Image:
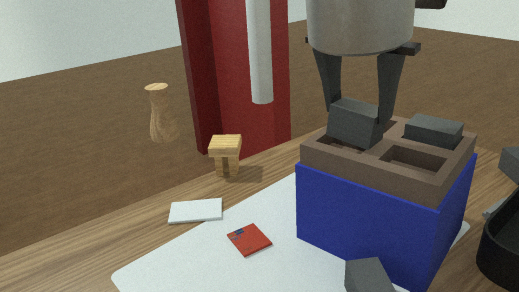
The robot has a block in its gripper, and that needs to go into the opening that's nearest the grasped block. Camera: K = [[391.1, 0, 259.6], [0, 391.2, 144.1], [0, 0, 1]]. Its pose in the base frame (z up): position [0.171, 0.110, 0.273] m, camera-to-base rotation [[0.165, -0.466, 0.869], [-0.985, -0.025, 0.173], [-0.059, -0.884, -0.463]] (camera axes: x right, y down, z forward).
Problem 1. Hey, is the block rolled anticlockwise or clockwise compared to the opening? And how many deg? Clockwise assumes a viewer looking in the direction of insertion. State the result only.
0°
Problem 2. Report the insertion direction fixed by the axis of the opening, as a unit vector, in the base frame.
[0.00, 0.00, -1.00]
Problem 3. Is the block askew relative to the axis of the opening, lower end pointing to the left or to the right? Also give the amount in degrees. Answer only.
Left, 6°
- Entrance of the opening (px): (345, 140)
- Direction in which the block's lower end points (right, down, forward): [-0.04, 0.88, 0.47]
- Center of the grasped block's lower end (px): (353, 137)
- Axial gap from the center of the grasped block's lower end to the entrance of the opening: 5 mm
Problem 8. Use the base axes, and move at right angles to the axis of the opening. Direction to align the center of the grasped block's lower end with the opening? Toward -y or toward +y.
+y
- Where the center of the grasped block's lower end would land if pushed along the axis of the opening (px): (353, 142)
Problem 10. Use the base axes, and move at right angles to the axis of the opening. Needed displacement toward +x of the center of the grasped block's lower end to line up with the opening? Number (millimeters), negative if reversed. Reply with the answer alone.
3
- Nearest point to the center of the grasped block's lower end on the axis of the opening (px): (346, 135)
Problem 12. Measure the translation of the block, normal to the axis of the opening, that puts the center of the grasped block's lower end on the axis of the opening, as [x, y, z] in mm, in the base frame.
[2.5, 6.8, 0.0]
